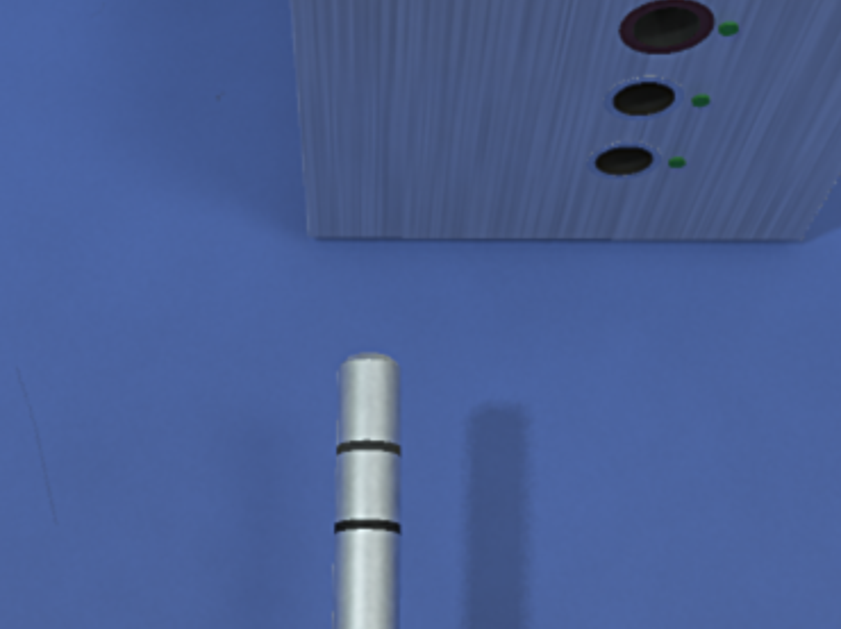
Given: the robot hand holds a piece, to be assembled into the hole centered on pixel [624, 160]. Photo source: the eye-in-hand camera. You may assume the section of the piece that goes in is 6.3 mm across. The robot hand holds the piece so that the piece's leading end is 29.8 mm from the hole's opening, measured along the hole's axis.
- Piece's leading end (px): [370, 359]
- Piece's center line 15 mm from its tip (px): [367, 509]
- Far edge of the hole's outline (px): [622, 175]
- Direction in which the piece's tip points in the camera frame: [0.02, -0.92, 0.40]
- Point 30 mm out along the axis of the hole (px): [647, 401]

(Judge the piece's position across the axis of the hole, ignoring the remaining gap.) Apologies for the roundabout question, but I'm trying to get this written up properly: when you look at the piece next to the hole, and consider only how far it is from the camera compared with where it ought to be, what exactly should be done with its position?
Move it farther from the camera

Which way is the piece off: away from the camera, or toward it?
toward

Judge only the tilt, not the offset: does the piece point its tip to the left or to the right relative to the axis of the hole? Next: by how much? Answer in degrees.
1 degree right

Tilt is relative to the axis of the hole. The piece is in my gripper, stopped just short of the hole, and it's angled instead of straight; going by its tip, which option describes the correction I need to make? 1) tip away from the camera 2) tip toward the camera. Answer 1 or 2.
1

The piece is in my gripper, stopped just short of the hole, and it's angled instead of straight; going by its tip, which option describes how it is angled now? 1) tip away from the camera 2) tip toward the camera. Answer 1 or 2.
2
